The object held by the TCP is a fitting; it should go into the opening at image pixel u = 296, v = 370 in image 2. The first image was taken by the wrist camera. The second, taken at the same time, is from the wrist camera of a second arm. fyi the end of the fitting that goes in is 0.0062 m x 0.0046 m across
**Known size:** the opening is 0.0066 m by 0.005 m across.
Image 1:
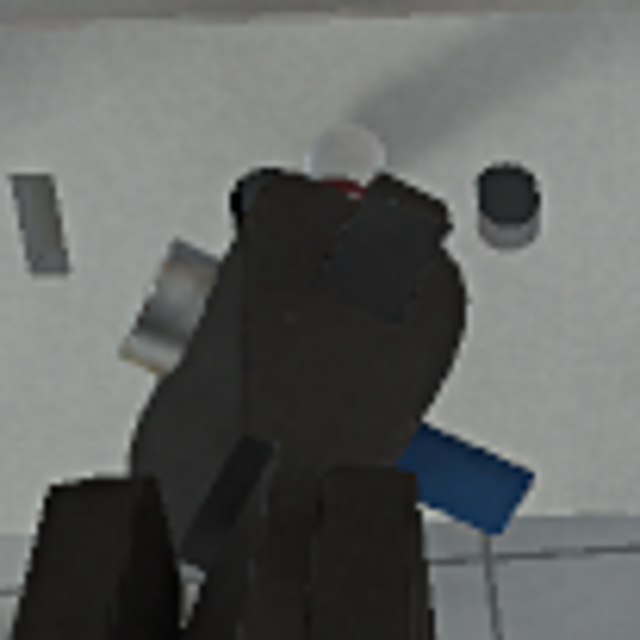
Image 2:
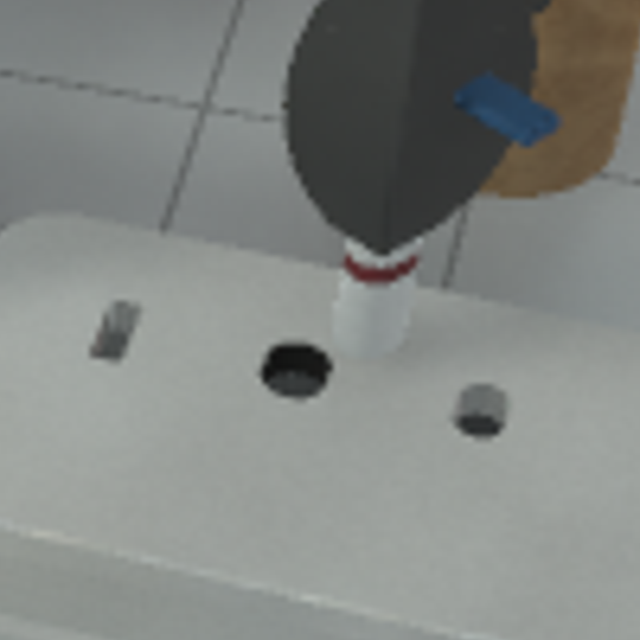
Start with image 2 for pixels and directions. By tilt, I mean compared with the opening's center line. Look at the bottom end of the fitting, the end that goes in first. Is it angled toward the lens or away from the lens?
toward
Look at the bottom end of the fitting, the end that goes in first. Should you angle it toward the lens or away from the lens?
away
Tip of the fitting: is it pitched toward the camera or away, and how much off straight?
Toward, 2°
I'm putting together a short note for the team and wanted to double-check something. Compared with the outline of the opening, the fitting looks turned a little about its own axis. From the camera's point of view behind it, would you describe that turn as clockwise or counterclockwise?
Clockwise
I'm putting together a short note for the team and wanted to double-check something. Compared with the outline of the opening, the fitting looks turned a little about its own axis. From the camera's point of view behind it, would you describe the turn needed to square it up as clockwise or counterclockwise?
Counterclockwise
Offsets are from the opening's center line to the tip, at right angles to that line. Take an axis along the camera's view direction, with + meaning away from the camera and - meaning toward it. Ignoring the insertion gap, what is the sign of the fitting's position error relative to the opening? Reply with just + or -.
+
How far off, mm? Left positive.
-5.3 mm
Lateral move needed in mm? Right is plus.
-5.3 mm
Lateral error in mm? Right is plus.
5.3 mm
